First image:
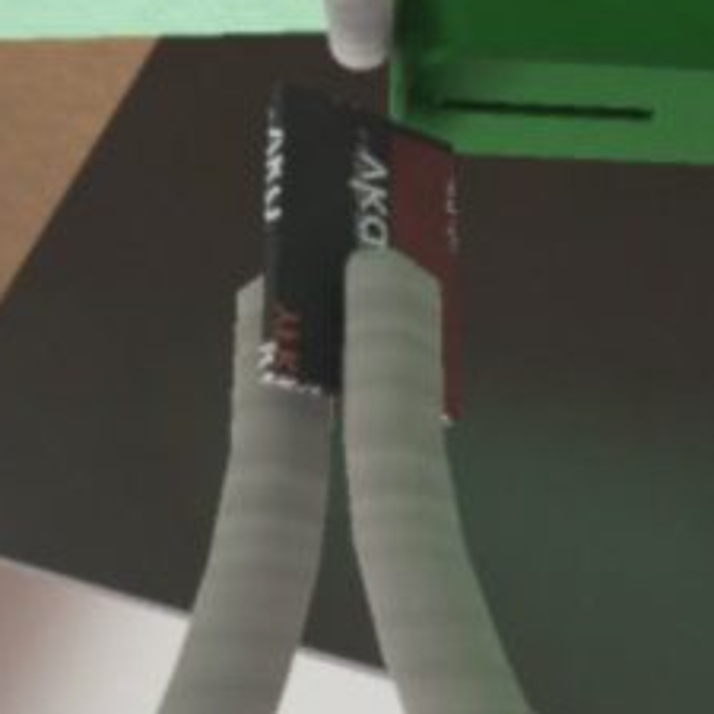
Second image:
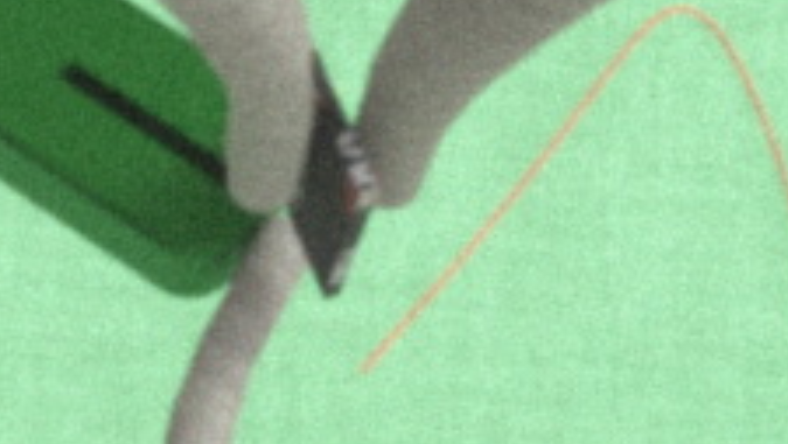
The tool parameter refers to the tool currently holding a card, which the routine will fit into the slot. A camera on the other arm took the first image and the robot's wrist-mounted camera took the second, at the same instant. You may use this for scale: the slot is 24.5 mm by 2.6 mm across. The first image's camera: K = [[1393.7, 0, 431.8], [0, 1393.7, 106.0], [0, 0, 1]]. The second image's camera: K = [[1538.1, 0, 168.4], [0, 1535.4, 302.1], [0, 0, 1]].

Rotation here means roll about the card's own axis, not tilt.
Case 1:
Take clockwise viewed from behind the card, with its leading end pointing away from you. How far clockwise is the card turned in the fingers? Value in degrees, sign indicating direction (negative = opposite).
-19.5

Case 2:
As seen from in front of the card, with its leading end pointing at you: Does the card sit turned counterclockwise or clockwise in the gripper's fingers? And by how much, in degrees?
clockwise, 19.5°
